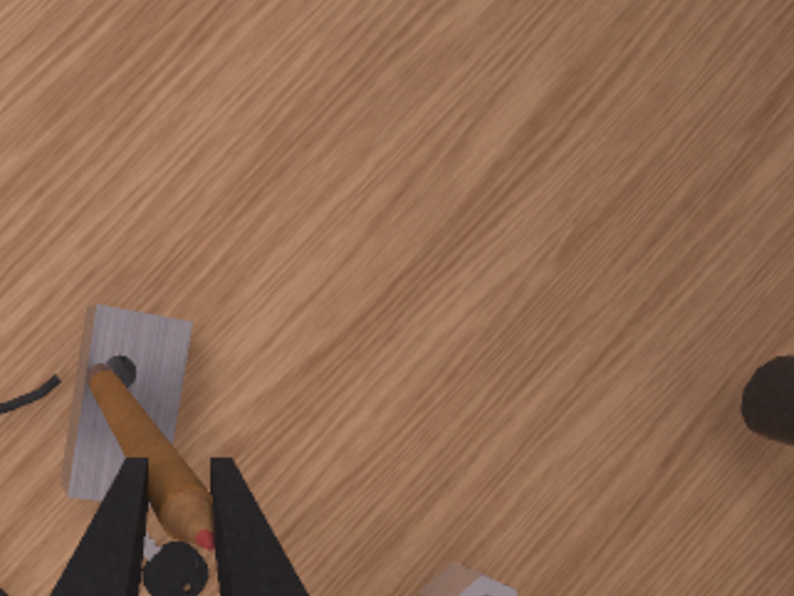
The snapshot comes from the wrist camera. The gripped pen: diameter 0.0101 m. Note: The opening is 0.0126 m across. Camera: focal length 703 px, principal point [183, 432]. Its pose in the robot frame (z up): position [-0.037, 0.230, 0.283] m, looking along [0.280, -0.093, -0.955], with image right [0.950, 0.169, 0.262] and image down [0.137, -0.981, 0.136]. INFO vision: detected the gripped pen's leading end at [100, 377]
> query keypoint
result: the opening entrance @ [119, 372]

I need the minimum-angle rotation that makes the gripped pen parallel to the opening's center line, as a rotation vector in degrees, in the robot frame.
[-7, 1, 0]
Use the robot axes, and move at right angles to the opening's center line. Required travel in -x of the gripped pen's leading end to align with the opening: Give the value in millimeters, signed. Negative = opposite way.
-8.2
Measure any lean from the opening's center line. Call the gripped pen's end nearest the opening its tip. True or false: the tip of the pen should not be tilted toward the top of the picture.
True
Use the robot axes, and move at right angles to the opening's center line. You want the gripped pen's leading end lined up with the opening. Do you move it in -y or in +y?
+y
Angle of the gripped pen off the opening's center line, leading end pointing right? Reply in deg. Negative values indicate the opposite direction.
2.3
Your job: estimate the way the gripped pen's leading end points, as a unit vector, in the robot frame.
[0.02, 0.12, -0.99]
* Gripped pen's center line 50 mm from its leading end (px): [120, 408]
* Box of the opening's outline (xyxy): [102, 355, 136, 389]
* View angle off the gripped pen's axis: 11.8°
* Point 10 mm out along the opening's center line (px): [124, 374]
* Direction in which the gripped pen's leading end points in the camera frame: [-0.22, -0.25, 0.94]
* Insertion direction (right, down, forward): [-0.26, -0.14, 0.96]
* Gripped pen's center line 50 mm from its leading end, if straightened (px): [127, 388]
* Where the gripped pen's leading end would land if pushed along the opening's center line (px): [96, 376]
